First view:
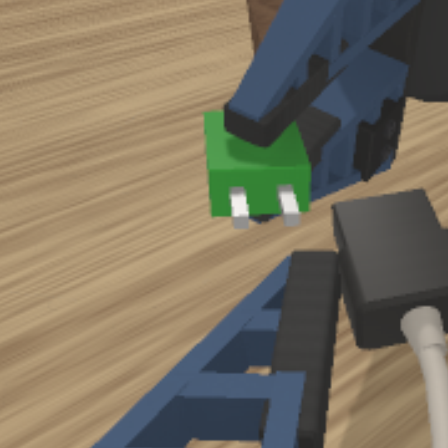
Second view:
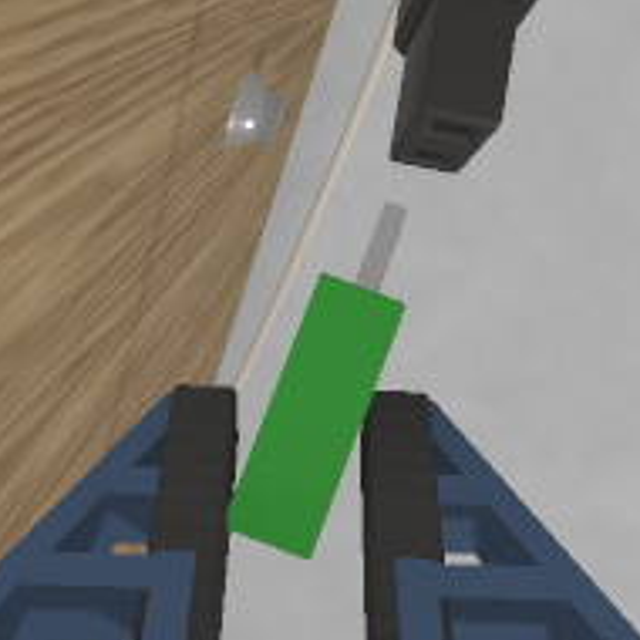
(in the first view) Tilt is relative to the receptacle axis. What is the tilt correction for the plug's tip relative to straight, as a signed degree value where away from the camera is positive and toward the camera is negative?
+12°

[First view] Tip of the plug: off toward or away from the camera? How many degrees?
Toward, 12°

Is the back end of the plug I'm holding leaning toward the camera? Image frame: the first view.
No.

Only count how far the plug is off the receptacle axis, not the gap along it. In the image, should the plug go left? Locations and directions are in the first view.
No

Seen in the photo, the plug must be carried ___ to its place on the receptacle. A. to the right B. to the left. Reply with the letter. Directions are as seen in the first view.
A

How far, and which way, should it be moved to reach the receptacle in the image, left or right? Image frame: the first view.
17 mm right
